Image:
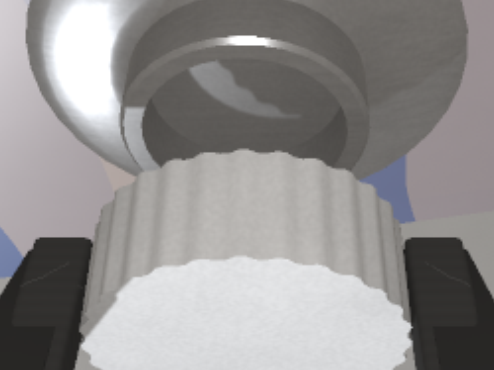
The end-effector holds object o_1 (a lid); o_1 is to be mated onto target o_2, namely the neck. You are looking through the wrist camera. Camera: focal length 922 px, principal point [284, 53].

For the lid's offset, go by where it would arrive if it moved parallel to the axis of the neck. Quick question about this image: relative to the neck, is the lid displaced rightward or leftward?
It's displaced rightward.

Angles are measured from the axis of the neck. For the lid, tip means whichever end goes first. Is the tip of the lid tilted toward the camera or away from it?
toward

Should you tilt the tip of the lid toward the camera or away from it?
away

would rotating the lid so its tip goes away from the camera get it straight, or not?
yes

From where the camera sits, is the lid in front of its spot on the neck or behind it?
behind
